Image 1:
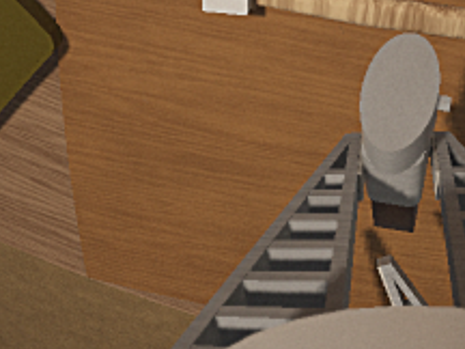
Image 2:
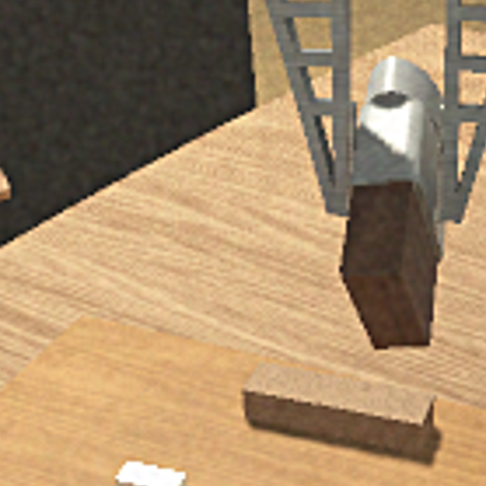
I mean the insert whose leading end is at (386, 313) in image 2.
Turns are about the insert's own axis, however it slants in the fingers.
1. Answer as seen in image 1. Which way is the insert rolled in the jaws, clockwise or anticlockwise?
Clockwise

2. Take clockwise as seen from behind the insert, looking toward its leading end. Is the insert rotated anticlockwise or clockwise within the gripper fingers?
Clockwise

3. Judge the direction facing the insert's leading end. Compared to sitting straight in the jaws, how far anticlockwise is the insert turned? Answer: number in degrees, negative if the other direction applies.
11

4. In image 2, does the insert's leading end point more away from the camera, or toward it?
Toward

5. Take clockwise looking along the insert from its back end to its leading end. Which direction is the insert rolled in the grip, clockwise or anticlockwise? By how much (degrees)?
Clockwise, 11 degrees
